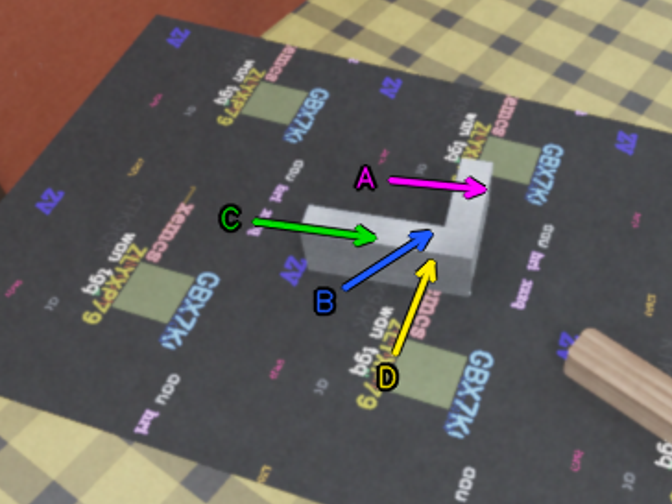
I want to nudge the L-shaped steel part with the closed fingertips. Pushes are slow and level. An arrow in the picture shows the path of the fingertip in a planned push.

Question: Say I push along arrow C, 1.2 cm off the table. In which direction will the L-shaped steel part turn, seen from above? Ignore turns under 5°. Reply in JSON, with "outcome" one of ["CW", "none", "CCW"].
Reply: {"outcome": "none"}
